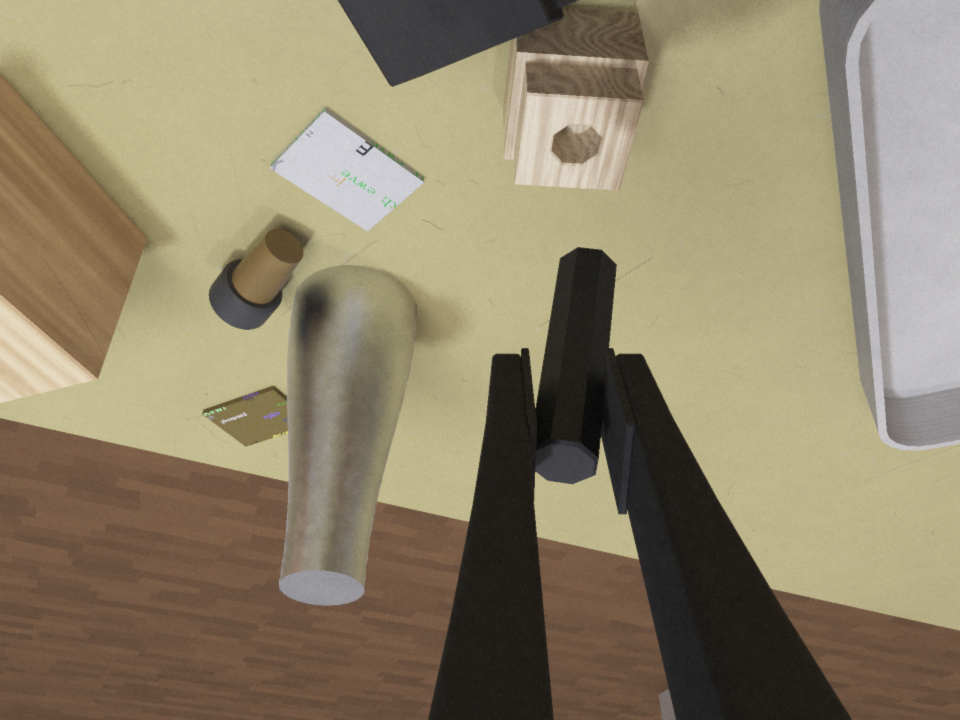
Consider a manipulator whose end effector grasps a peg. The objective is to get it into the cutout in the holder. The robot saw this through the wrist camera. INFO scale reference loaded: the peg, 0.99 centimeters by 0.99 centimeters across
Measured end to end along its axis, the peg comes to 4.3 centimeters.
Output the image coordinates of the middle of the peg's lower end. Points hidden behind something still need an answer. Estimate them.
(587, 268)

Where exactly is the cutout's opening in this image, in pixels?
(576, 145)

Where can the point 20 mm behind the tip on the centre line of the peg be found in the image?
(576, 349)

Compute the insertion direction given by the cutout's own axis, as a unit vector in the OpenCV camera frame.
[0.00, -0.78, 0.63]

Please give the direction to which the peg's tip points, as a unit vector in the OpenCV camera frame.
[0.17, -0.72, 0.68]

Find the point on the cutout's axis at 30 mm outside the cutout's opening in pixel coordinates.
(587, 244)

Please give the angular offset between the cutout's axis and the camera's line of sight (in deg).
38

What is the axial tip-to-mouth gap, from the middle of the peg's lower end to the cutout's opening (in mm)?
43

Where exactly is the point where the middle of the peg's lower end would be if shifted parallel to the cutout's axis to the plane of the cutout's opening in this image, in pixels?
(571, 120)

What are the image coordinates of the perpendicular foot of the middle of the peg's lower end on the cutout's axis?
(592, 293)

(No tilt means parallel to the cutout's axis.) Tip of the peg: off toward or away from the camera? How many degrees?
Away, 6°

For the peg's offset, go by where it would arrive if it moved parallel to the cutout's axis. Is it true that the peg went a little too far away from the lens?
No

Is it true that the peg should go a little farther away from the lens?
Yes

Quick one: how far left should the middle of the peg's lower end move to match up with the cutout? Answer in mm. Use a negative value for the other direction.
0

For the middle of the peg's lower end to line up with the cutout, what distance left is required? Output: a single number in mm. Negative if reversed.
0

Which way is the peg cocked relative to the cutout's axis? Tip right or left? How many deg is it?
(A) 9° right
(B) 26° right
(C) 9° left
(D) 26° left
A

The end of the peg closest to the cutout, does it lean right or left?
It leans right.
